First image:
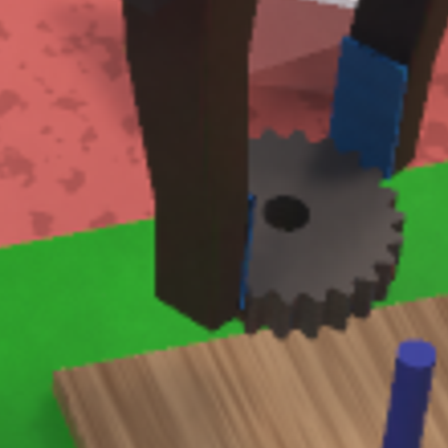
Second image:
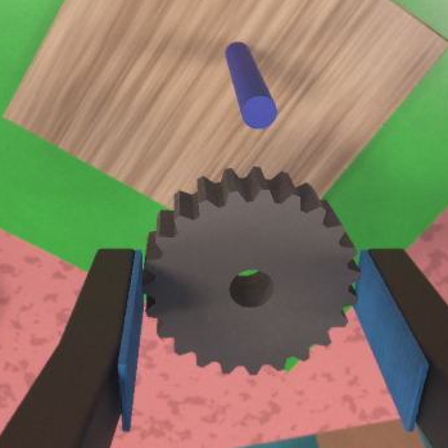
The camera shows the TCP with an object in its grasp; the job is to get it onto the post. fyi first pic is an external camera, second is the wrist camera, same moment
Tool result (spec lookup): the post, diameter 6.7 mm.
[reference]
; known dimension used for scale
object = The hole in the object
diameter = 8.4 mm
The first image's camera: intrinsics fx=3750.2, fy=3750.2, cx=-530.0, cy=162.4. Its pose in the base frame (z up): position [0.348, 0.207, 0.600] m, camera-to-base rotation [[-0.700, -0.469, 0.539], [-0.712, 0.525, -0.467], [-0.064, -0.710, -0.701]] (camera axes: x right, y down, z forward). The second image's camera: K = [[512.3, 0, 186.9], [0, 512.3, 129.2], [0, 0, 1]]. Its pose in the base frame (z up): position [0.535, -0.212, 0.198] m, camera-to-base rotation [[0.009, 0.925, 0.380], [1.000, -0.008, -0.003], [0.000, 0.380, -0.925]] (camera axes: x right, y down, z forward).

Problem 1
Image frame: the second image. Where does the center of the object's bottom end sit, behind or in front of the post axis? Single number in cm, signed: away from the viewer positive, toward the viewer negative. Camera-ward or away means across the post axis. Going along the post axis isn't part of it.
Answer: 2.98
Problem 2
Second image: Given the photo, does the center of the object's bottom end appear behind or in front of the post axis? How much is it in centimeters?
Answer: behind, 2.98 cm
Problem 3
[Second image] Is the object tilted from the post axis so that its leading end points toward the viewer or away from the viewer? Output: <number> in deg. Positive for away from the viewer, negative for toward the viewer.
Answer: 3
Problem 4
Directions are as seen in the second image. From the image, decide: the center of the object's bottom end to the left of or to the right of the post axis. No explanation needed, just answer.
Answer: left
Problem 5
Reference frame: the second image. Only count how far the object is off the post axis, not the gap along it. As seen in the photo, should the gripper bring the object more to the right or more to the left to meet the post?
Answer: It should bring it more to the right.
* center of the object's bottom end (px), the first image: [279, 251]
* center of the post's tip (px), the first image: [417, 353]
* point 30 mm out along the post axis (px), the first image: [437, 233]
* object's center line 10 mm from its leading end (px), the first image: [285, 214]
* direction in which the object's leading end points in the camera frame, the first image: [0.04, 0.67, 0.74]
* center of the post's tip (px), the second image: [259, 112]
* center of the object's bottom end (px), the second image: [244, 258]
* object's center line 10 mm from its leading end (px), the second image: [251, 288]
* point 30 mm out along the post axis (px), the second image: [288, 191]
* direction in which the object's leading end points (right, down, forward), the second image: [-0.02, -0.33, 0.94]
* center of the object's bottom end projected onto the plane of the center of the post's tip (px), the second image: [243, 251]
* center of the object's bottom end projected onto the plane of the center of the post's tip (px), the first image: [277, 260]
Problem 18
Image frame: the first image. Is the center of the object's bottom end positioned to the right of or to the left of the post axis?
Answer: left
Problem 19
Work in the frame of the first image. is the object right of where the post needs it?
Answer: no
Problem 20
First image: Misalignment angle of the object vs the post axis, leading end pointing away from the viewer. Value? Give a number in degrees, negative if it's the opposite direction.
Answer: 3
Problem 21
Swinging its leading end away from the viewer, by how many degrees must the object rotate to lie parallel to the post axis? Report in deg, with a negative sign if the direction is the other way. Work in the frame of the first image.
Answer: -3
